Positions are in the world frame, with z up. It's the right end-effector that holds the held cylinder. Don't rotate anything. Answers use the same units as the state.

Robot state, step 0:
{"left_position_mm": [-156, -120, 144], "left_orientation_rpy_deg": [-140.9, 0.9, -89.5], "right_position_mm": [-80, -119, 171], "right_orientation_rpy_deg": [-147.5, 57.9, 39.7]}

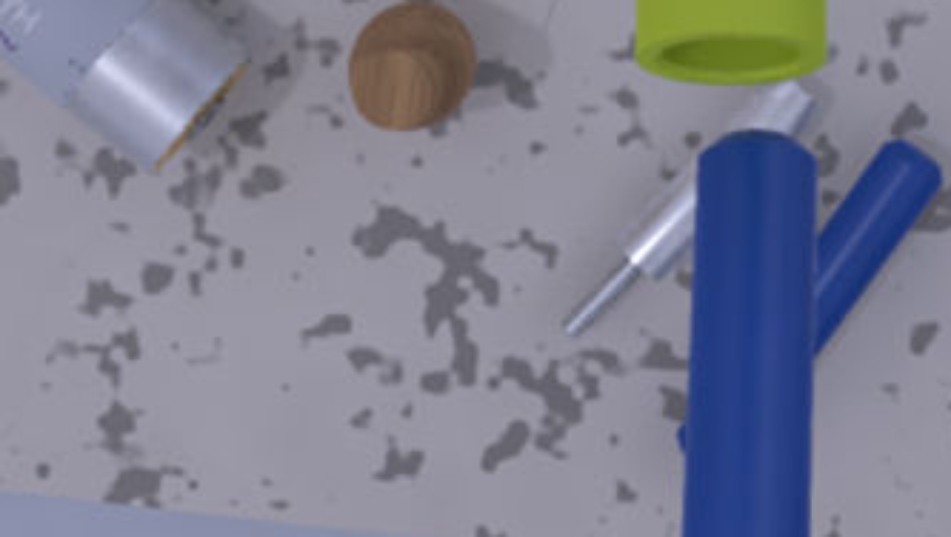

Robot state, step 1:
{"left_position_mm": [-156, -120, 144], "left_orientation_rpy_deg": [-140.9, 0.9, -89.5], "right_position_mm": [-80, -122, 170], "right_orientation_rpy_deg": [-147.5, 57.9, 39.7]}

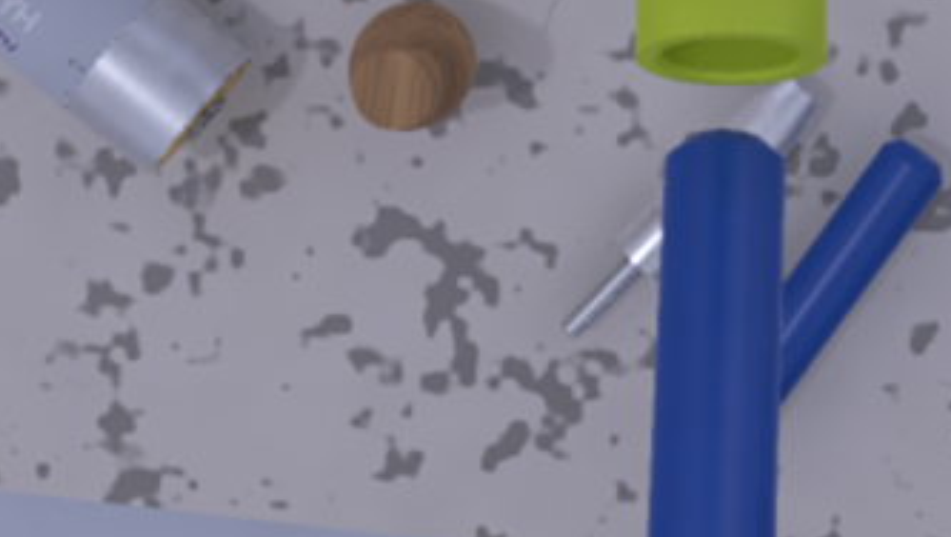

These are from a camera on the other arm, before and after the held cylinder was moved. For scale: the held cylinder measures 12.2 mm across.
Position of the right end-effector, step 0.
[-80, -119, 171]
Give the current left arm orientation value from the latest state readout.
[-140.9, 0.9, -89.5]
